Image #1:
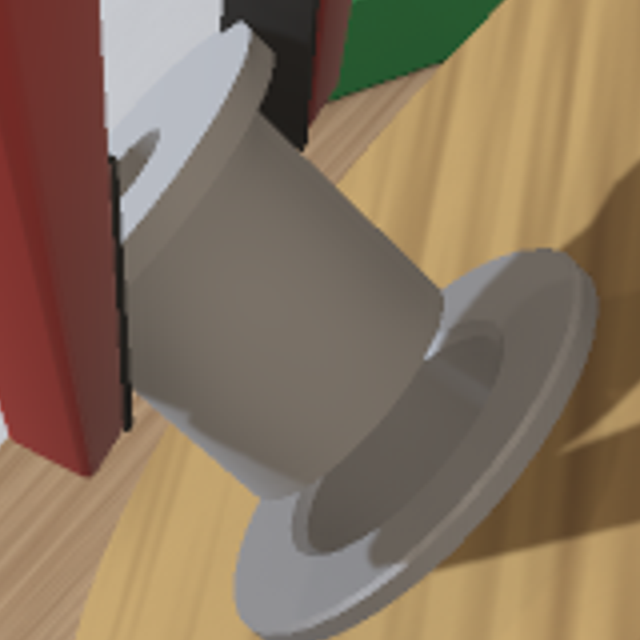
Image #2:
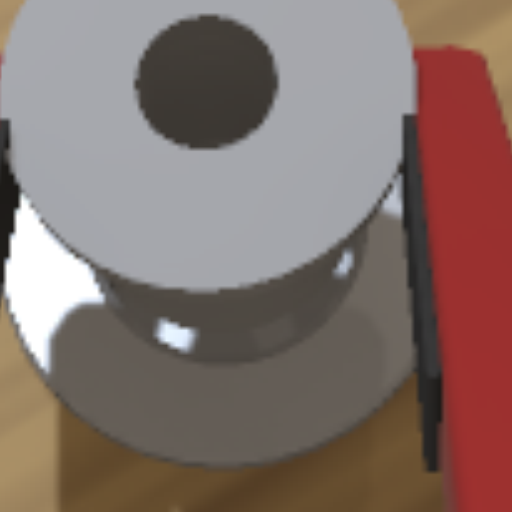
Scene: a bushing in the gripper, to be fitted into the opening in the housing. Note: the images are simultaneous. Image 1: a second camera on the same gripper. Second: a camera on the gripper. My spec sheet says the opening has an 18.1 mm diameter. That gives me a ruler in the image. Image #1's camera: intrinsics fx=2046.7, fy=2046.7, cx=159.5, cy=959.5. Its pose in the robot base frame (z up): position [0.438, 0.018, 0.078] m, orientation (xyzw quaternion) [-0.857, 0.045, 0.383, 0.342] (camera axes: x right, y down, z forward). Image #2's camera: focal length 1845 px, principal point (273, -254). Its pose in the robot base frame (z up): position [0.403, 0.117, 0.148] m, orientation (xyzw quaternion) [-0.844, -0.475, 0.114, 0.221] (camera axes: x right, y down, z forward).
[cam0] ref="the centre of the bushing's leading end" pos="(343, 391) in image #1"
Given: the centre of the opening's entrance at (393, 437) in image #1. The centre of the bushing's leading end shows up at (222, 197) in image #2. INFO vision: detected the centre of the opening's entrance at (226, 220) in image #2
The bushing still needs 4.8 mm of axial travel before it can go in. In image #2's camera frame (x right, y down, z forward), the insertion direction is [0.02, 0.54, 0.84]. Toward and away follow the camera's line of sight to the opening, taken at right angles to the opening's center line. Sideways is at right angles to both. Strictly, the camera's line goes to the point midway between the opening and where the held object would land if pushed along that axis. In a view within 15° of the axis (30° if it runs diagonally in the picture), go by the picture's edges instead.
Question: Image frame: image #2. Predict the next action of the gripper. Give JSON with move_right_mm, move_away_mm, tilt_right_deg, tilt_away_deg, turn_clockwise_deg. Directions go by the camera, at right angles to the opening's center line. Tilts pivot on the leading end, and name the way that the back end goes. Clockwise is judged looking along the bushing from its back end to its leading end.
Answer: {"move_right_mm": 0.0, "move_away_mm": 0.1, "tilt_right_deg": 0, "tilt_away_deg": 0, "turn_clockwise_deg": 0}
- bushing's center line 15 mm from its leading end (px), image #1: (178, 240)
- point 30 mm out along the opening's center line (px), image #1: (56, 128)
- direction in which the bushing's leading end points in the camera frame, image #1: [0.74, 0.52, 0.42]
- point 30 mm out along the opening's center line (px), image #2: (202, 46)
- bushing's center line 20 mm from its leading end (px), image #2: (206, 83)
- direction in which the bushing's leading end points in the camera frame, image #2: [0.02, 0.54, 0.84]
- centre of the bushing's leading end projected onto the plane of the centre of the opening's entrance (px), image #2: (226, 221)
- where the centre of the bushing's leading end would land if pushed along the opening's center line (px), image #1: (393, 437)
